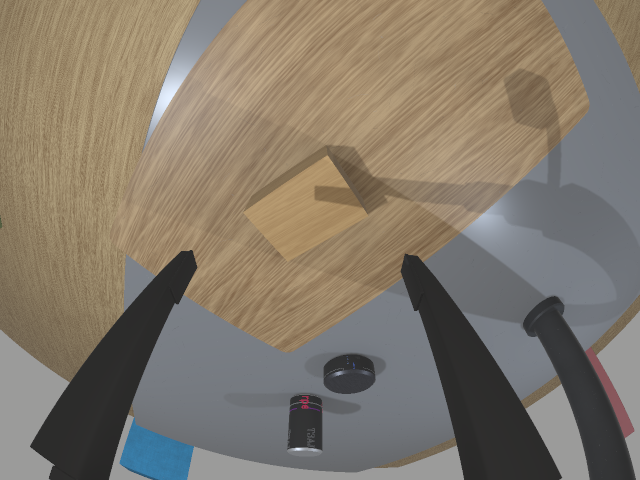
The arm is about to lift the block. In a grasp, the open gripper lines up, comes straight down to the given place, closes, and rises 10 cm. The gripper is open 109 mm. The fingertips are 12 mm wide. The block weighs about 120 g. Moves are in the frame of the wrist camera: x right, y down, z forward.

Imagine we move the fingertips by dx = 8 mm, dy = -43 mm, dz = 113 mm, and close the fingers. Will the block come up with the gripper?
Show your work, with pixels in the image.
Open fingertips: (256, 204) and (373, 206)
Their height above the table: 16 mm
Way in: a finger hits the block at (251, 219).
Answer: No.
